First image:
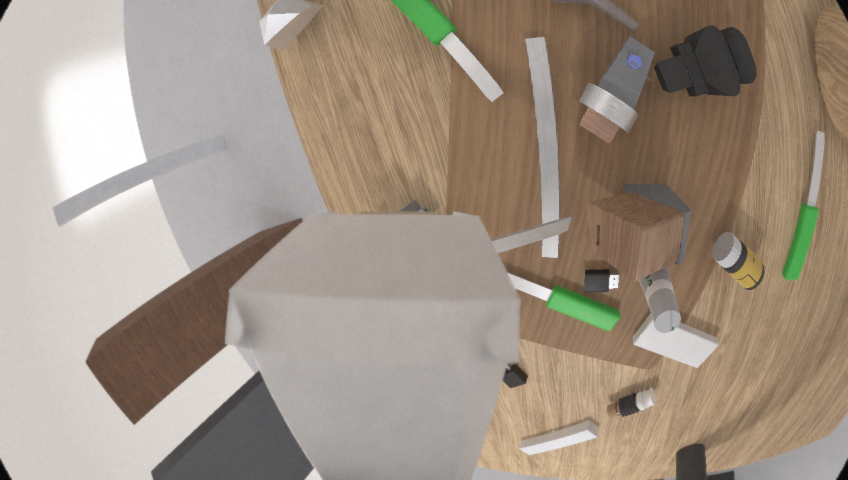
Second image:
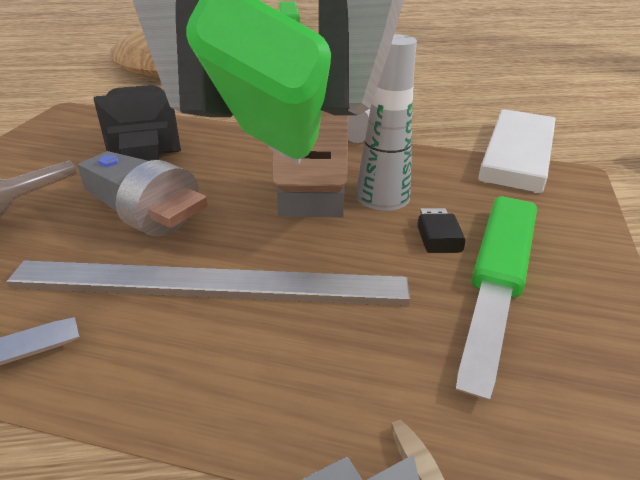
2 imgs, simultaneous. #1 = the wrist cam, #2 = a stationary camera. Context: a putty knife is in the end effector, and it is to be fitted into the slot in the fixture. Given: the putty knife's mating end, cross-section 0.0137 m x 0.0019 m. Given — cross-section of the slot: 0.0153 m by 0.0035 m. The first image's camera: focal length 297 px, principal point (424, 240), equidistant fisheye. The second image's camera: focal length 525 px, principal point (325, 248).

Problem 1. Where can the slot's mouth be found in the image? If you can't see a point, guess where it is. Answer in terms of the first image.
(598, 235)
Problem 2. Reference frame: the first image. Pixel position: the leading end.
(569, 223)
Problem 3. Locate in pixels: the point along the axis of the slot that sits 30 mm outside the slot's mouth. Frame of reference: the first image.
(561, 246)
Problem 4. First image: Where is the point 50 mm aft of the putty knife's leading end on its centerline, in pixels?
(498, 244)
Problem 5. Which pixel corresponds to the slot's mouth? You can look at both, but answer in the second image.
(314, 155)
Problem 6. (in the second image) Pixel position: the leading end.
(285, 157)
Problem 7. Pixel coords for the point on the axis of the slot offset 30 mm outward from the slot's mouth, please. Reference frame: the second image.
(313, 144)
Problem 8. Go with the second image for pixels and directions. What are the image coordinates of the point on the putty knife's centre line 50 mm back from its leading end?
(281, 137)
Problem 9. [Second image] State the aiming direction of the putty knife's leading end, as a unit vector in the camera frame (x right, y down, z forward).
[-0.04, -0.04, 1.00]
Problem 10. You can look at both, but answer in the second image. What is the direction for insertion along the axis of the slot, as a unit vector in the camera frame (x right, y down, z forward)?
[-0.01, -0.04, 1.00]
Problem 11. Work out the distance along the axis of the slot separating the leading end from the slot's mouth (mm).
21.4 mm
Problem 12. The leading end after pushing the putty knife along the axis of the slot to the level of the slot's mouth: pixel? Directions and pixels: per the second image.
(288, 163)
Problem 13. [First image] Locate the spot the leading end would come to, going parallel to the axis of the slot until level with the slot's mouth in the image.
(594, 216)
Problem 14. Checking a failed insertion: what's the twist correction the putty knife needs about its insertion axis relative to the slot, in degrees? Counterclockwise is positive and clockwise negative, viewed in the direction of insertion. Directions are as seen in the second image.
28°
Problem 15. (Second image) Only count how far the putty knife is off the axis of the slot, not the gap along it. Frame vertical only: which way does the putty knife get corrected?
Toward the top
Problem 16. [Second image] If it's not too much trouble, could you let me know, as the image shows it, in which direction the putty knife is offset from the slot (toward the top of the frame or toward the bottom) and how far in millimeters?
Toward the bottom of the frame, 3.9 mm
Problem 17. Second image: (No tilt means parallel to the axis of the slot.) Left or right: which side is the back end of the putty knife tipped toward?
Right
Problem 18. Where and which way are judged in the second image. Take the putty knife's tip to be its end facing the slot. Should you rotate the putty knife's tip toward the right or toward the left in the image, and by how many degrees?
Toward the right, 2°
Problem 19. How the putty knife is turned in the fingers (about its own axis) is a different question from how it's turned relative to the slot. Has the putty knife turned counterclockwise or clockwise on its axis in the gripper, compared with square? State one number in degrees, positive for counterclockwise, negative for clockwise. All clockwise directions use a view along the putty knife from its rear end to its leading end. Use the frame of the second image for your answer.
-27
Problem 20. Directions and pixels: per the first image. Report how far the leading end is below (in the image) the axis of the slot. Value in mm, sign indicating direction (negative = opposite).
-12.4
